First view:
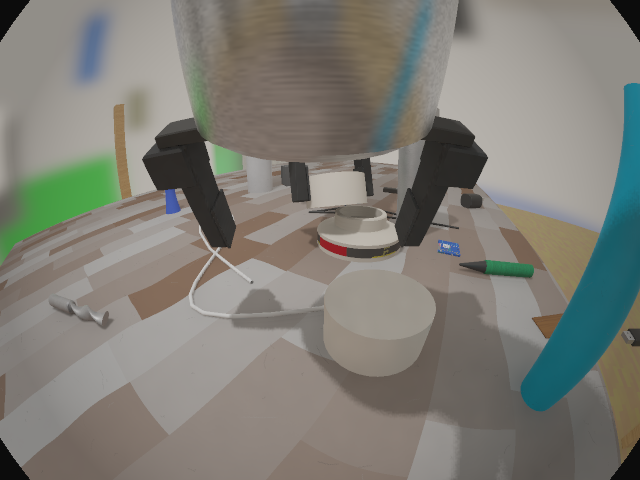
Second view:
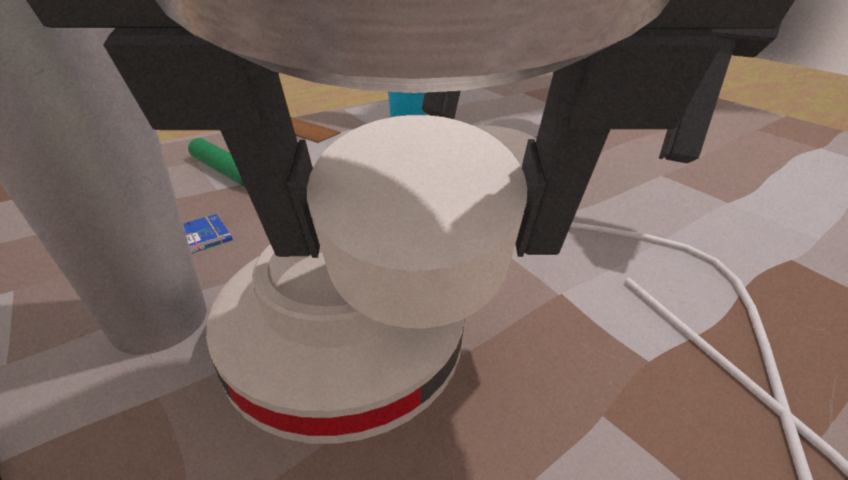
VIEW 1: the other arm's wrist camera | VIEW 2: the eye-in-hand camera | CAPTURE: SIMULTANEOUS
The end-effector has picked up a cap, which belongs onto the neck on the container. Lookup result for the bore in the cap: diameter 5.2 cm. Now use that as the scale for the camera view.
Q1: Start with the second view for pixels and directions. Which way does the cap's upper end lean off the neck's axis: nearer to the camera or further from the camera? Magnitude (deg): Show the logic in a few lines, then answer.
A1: If it were straight, the cap would be seen about 54° from end-on
It's seen about 38° from end-on
Its upper end leans 54 - 38 = 16° nearer to the camera, so its leading end points further from the camera
Answer: nearer, 16°
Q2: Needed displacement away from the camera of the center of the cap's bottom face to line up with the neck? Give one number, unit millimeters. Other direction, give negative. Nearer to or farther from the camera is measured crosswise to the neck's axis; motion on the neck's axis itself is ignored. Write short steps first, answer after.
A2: The second view: leading end at [418, 246], neck at [336, 260]
The first view: leading end at [337, 205], neck at [361, 211]
Let g be the gap along the axis, d the offset away from the second view's camera, and s the offset to the right in the second view
s ≈ 25.2 mm
In the second view it looks 1.3 mm out along the axis: 0.8 g + 0.6 d - 0.07 s = 1.3
In the first view it looks 3.9 mm out along the axis: 0.96 g - 0.2 d - 0.19 s = 3.9
Solving: g = 7.9 mm, d = -5.4 mm
Answer: +5.4
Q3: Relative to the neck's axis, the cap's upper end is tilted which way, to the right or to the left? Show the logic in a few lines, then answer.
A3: Leading end at [418, 246]
20 mm back along its center line: [417, 200]
If it were straight, that would be at [419, 187]
The difference has a component of 3.8 px to the left
At about 3.67 px/mm, that's 3.8 / 3.67 = 1.0 mm
Its upper end leans asin(1.0 / 20) = 3° that way, so its leading end points to the right
Answer: left
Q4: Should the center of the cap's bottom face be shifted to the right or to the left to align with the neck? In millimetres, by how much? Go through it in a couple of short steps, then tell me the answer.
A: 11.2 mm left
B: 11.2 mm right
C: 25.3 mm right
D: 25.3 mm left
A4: Leading end at [418, 246], neck at [336, 260]
Gap along the axis ≈ 7.8 mm
Pushed straight on, it lands at [417, 266]
Its miss has a component of 80.9 px to the right
Scale that way ≈ 3.2 px/mm
Offset = 80.9 / 3.2 = 25.3 mm
Answer: D
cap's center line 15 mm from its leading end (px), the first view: [335, 189]
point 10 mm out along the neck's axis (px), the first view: [361, 201]
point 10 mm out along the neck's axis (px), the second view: [333, 234]
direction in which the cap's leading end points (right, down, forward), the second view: [-0.01, 0.62, 0.78]
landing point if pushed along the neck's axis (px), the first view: [336, 213]
